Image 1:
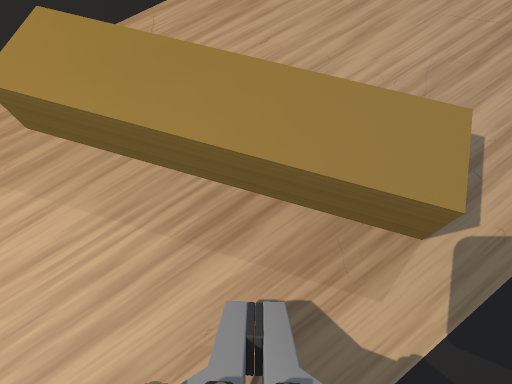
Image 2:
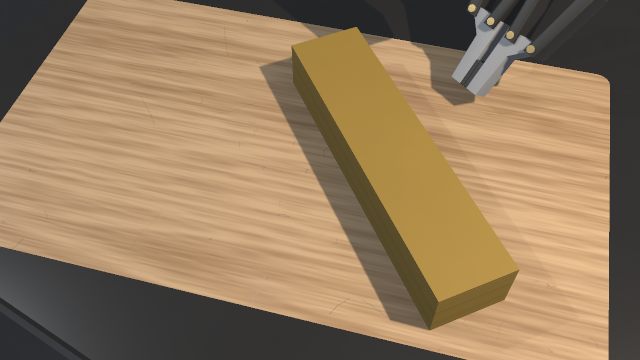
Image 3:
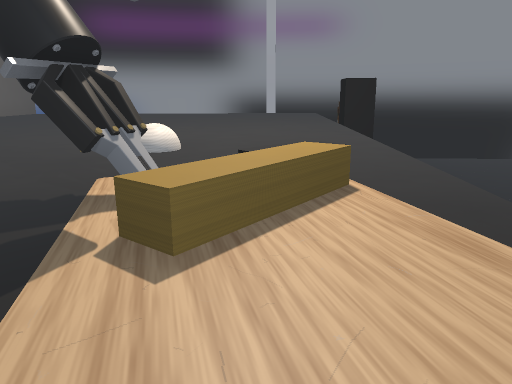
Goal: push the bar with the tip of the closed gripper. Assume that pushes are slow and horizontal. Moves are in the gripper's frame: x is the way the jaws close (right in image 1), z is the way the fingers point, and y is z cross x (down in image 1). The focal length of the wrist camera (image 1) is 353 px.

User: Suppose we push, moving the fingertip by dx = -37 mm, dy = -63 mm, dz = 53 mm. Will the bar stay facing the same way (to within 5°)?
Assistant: No

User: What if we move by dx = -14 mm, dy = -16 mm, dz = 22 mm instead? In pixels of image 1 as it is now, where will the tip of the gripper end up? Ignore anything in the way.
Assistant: [219, 248]
